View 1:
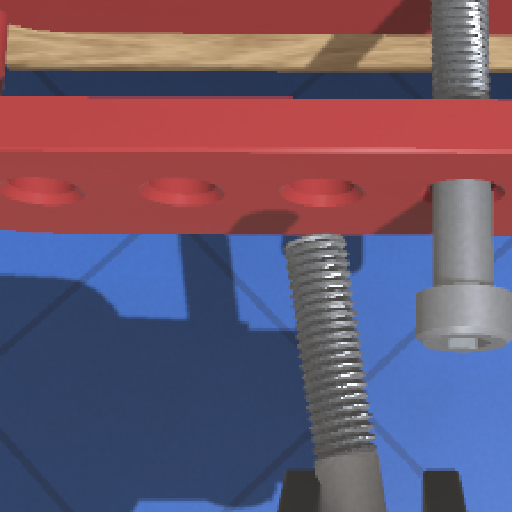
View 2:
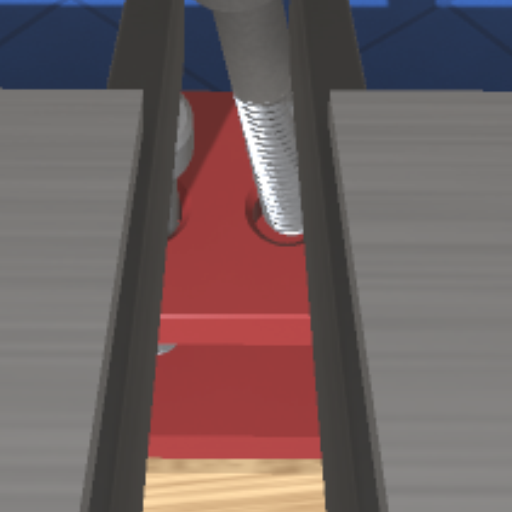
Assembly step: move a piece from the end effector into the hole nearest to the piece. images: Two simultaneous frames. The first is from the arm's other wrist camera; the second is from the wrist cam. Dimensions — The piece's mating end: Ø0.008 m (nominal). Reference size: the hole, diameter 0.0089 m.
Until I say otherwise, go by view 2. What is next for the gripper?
Tilt the piece's tail end 9° to the right, pivoting on its tip. Shift the piece 1.0 mm to the left and 5.3 mm further from the camera. Then slide it straight in.
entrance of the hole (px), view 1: (322, 193)
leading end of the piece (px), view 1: (314, 243)
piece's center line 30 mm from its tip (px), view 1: (349, 483)
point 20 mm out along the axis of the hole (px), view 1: (319, 342)
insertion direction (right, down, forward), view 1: [0.00, -0.96, 0.27]
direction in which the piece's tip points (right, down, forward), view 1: [-0.15, -0.95, 0.26]
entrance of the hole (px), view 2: (286, 208)
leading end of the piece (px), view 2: (293, 208)
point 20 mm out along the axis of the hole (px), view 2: (290, 117)
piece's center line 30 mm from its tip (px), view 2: (259, 60)
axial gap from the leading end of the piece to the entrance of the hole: 8.4 mm
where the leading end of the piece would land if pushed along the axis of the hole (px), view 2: (291, 245)
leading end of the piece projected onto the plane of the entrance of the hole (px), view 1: (315, 179)
